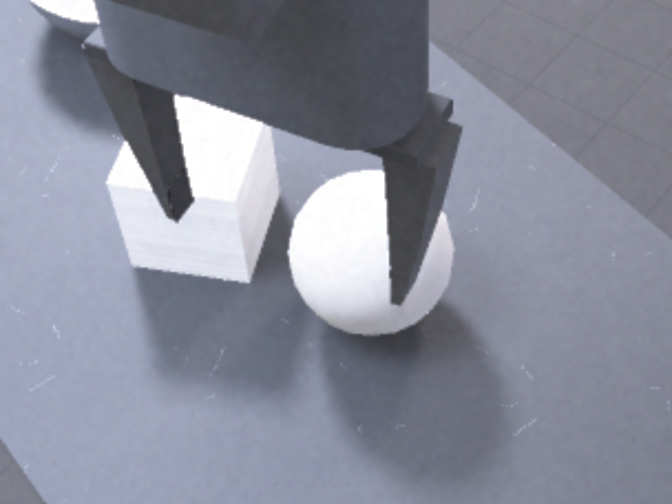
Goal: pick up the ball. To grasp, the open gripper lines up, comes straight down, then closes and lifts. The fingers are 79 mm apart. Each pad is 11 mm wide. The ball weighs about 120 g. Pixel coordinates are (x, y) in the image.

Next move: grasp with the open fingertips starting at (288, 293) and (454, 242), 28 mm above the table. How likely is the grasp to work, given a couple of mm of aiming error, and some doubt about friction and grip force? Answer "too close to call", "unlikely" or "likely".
likely
